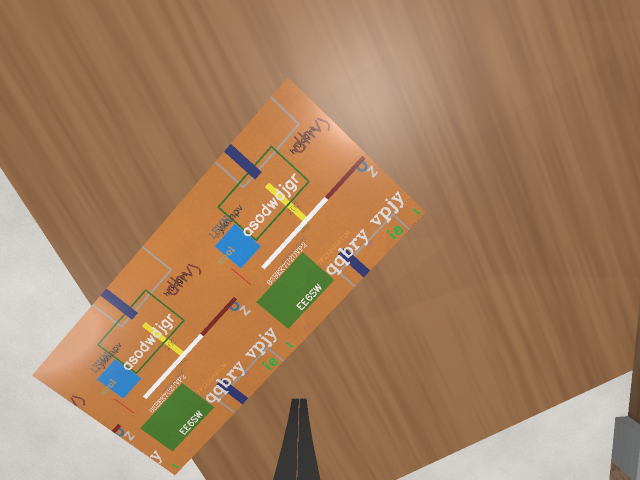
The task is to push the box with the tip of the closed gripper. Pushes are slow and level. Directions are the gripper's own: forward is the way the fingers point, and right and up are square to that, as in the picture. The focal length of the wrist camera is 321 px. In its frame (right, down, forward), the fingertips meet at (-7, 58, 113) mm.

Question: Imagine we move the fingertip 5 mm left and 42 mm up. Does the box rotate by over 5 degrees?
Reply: Yes

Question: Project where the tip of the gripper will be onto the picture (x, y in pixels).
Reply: (287, 289)

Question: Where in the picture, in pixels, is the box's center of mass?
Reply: (241, 274)

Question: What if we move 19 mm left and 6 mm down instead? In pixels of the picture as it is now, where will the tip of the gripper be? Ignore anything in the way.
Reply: (245, 422)

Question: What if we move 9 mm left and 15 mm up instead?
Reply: (273, 364)
